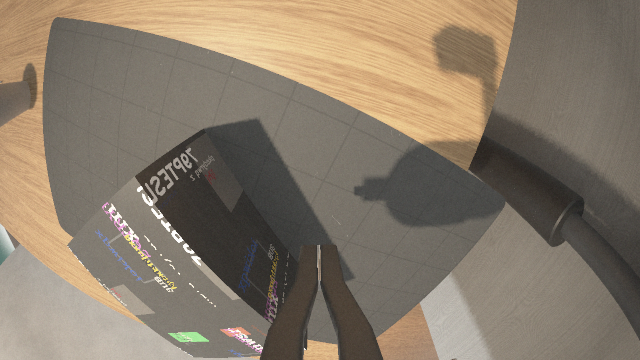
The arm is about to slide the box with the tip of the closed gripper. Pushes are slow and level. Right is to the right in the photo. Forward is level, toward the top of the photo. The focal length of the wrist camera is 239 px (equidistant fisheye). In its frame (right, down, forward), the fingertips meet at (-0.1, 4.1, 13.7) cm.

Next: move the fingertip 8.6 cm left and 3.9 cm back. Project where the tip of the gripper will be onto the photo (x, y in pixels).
(204, 282)

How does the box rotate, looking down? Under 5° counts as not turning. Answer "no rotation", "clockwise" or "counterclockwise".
no rotation
